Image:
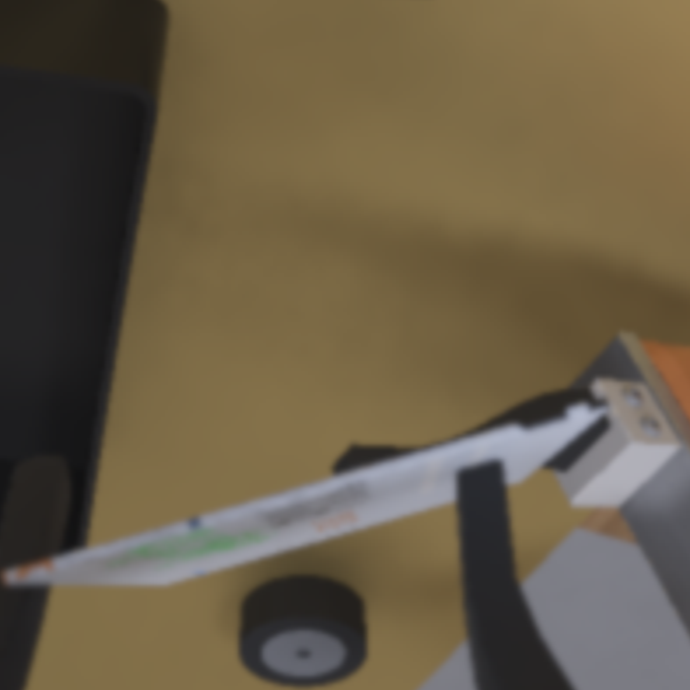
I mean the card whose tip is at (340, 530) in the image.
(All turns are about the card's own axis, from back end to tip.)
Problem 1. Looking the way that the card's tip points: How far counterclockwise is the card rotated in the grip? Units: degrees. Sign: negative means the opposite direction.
16
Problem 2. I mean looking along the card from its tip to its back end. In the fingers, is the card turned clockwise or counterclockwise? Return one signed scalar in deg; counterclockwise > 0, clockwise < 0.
-16
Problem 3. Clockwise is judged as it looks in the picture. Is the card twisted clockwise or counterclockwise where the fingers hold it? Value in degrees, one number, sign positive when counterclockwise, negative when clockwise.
16
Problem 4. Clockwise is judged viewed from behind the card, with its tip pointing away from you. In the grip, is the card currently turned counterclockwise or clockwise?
counterclockwise
